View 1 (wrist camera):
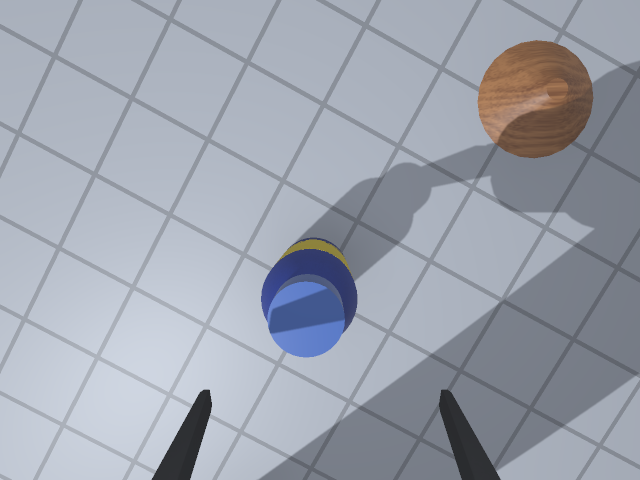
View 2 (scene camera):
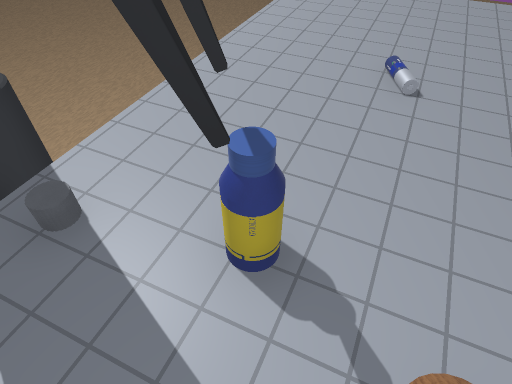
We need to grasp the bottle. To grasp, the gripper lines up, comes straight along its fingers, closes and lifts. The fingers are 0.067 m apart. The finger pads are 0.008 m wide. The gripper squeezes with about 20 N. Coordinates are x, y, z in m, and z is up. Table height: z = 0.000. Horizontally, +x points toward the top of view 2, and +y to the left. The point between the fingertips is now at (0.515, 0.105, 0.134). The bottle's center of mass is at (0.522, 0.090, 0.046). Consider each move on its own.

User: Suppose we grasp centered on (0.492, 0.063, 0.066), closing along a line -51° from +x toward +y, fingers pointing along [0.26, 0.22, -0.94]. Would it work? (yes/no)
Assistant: no

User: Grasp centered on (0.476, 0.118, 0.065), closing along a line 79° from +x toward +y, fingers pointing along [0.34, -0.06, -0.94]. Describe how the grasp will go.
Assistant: The fingers miss it, and close on air.

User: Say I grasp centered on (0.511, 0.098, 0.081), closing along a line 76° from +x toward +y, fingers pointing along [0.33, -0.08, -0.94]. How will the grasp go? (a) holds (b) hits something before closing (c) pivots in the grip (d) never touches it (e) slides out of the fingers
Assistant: e

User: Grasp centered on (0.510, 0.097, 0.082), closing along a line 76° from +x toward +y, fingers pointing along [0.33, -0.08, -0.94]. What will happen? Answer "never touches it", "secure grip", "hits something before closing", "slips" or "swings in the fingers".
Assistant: slips

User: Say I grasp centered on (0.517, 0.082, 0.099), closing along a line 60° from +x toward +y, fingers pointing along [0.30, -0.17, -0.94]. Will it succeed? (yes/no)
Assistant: yes

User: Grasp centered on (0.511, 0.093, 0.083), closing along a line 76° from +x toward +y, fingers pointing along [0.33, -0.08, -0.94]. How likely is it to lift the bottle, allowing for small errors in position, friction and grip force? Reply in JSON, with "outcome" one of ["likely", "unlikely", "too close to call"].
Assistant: {"outcome": "unlikely"}
